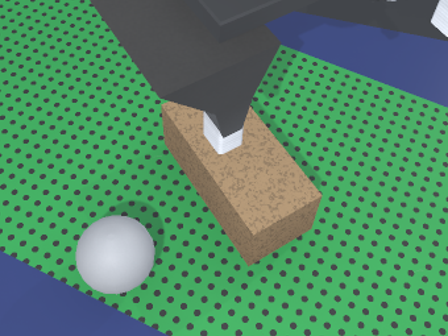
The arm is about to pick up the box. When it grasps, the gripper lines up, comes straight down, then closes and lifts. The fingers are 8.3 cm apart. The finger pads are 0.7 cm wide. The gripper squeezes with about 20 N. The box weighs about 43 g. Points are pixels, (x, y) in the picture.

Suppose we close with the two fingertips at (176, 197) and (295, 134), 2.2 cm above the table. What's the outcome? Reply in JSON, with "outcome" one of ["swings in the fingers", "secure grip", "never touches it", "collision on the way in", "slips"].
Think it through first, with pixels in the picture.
Way in: clear.
The fingers overlap it by 1.8 cm from their tips.
Width at the pads: 4.3 cm
Once gripped, the pads press on it head-on.
Weight: about 43 g
Center of mass: (236, 167), 0.2 cm horizontally from the middle of where it's gripped
The pads can hold that.
Answer: {"outcome": "secure grip"}
